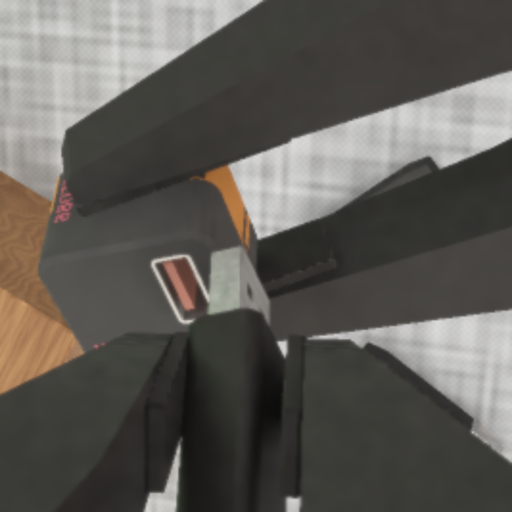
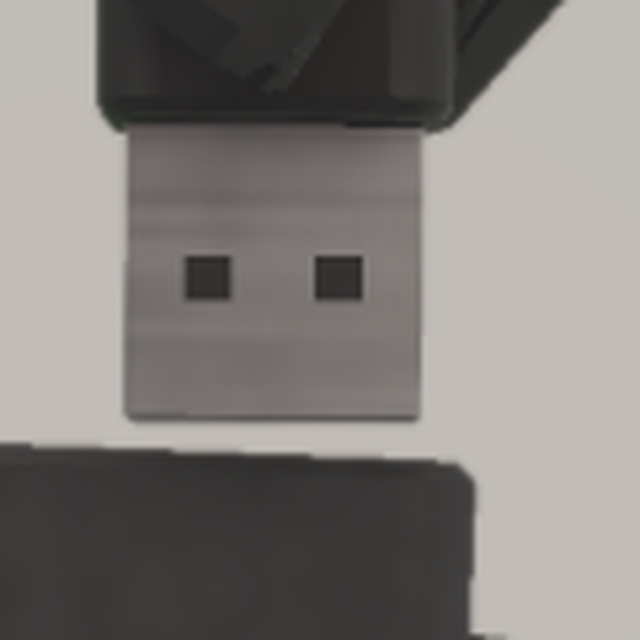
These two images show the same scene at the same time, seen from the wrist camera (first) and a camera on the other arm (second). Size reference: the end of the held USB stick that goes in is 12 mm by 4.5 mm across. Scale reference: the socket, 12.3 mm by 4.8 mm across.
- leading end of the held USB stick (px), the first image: (241, 277)
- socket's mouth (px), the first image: (184, 289)
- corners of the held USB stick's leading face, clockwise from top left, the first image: (210, 251), (242, 244), (270, 301), (240, 308)
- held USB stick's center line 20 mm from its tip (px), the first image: (237, 391)
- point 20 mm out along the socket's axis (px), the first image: (172, 399)
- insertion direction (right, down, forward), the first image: [0.05, -0.74, 0.67]
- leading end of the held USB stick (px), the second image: (272, 422)
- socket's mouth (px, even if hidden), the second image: (242, 456)
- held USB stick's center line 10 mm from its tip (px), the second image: (274, 175)
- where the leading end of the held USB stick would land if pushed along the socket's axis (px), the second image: (271, 450)
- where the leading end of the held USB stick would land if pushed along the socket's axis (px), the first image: (241, 271)

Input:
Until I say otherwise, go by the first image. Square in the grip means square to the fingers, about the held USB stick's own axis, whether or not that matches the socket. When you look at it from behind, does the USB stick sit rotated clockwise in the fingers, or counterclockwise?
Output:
counterclockwise

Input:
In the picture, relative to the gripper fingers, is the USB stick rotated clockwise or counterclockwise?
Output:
It's rotated counterclockwise.

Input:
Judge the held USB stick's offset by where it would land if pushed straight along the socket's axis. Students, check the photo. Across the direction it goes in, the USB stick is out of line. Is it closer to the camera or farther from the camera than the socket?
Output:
Closer

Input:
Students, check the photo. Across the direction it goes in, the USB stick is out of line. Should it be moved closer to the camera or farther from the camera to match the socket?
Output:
Farther

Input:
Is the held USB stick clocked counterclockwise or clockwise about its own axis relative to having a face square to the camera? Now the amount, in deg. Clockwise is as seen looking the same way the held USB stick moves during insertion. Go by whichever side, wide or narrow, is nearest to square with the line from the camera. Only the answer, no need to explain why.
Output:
21° counterclockwise

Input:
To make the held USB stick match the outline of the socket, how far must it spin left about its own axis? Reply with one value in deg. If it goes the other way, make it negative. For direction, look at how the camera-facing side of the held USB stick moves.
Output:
-2

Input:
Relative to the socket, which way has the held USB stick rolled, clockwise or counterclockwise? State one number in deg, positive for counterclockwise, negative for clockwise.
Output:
2

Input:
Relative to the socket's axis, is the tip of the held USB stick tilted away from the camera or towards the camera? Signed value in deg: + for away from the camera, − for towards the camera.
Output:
-1
